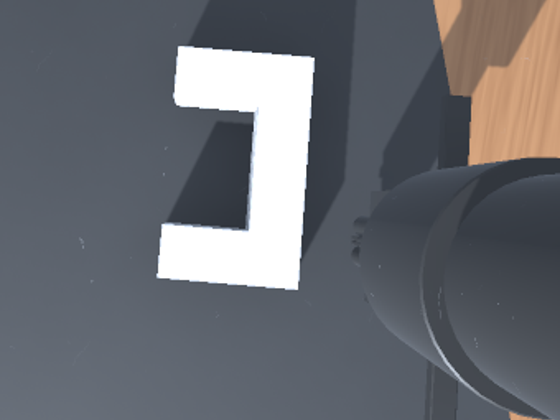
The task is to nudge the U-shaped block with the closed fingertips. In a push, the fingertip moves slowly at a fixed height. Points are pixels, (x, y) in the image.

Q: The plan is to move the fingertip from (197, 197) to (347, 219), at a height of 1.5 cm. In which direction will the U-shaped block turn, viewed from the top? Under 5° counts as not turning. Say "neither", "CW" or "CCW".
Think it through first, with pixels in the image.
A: In the image, it goes mostly right.
The center of mass is at (248, 168).
The push's line passes below the center of mass.
Pushing right, below the center of mass, turns it counterclockwise.
Answer: CCW
